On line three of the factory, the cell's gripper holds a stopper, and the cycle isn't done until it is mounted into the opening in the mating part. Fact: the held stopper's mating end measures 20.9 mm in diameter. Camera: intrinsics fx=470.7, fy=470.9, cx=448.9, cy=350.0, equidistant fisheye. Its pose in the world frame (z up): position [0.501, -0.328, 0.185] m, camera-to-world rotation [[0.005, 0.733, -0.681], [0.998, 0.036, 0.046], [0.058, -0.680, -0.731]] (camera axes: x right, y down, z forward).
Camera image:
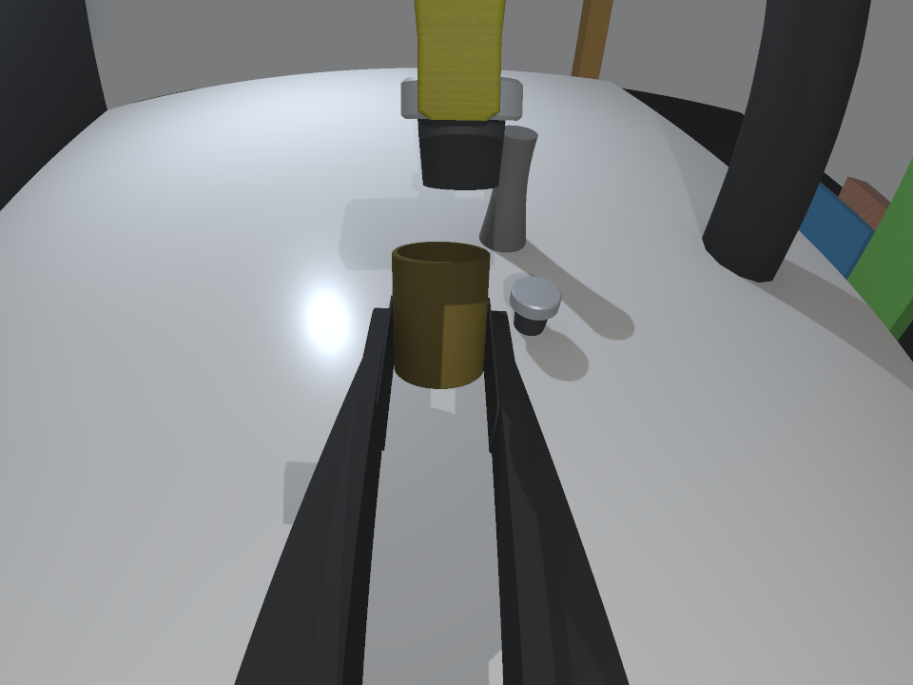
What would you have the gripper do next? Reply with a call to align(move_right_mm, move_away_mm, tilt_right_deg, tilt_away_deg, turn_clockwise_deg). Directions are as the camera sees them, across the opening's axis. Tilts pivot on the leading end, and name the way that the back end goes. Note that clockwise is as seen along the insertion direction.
align(-4.4, -6.9, 1, 4, 0)
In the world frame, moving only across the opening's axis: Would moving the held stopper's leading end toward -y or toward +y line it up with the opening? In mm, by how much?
4.7 mm -y
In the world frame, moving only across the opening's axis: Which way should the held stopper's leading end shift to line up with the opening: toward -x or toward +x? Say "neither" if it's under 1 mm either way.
+x
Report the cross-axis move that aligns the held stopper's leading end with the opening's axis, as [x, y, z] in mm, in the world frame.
[6.3, -4.7, 2.4]
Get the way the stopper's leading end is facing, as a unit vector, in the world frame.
[0.31, 0.05, -0.95]
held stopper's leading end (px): x=460, y=184
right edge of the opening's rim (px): x=484, y=252
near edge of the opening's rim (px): x=439, y=261
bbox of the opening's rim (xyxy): [397, 242, 485, 261]
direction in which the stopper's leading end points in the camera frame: [-0.01, 0.88, 0.48]
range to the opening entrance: 11.6 cm
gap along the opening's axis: 16.0 mm
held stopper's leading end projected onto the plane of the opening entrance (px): x=458, y=245
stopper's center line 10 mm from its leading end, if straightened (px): x=461, y=145
